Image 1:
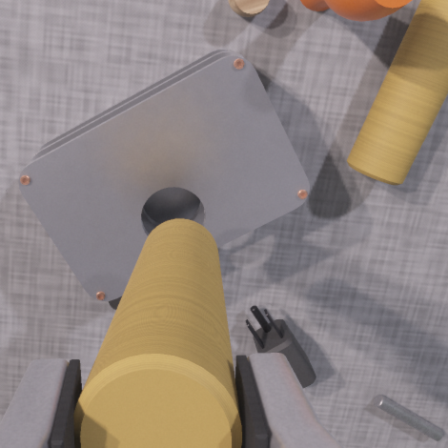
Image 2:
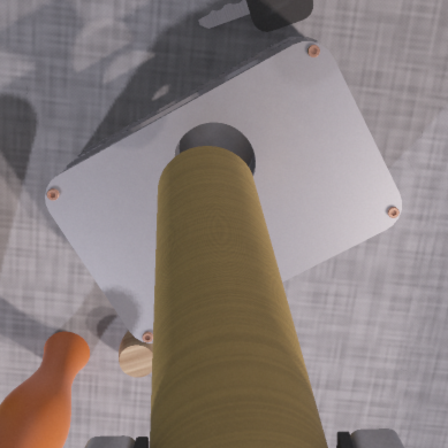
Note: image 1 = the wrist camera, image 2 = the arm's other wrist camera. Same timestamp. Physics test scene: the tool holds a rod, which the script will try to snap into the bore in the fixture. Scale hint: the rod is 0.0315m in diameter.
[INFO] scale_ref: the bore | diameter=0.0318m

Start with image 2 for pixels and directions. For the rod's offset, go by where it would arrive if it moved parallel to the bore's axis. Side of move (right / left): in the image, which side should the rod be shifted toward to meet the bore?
Right

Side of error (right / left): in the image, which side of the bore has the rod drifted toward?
Left

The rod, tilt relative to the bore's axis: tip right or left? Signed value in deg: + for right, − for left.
-5

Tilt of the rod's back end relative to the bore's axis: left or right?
right

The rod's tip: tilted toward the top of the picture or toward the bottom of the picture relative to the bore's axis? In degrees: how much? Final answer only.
10° up
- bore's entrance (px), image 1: (173, 217)
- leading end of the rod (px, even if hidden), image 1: (180, 254)
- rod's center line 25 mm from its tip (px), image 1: (178, 271)
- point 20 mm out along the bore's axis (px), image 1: (175, 233)
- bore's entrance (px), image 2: (214, 163)
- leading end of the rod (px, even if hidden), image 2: (206, 188)
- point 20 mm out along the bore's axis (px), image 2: (213, 175)
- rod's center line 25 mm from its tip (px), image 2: (210, 224)
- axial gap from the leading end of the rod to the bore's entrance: 41 mm
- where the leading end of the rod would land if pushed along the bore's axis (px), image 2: (210, 161)
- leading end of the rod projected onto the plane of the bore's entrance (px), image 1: (176, 219)

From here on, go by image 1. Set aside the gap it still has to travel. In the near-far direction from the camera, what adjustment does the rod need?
Move it nearer the camera.
